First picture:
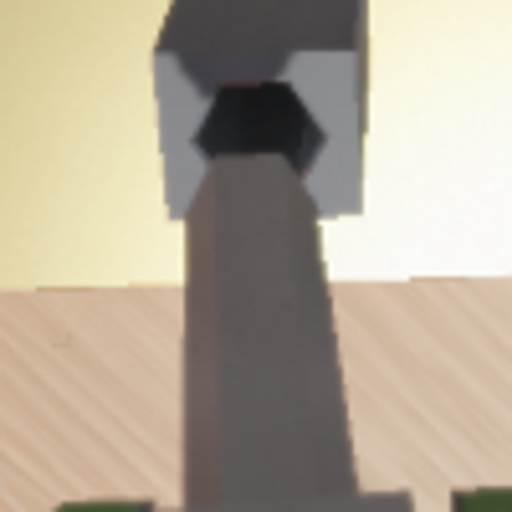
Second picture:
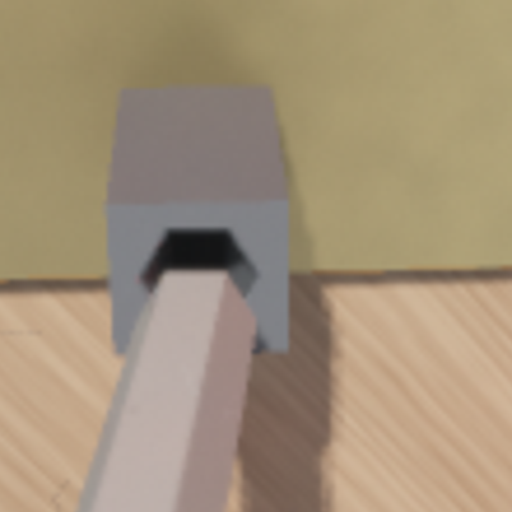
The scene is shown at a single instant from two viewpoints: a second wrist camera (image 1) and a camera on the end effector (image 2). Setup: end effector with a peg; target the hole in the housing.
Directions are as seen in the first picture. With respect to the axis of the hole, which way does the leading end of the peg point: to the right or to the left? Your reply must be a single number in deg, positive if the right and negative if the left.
-6
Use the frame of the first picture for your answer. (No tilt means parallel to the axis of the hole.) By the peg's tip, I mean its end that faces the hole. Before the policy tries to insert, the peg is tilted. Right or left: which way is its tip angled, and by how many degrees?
Left, 6 degrees
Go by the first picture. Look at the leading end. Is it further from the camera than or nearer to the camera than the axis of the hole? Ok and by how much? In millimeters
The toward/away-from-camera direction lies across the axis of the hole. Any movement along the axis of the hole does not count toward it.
Further, 1.1 mm
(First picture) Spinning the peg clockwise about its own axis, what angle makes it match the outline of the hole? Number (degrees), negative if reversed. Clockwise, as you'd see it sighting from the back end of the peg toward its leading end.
0
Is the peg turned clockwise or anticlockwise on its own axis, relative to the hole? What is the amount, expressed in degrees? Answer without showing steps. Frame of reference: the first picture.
0 degrees
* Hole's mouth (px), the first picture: (258, 138)
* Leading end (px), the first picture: (251, 208)
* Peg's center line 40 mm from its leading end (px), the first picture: (268, 461)
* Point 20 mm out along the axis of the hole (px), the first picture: (240, 232)
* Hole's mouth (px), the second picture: (199, 280)
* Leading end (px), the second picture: (197, 320)
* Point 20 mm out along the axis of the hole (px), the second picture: (200, 367)
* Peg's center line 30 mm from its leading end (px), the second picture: (158, 480)
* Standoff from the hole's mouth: 12.6 mm
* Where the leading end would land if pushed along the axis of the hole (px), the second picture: (196, 268)
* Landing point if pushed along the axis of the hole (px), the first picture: (262, 151)
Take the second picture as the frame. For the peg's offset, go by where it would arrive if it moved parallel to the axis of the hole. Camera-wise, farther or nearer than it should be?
Nearer
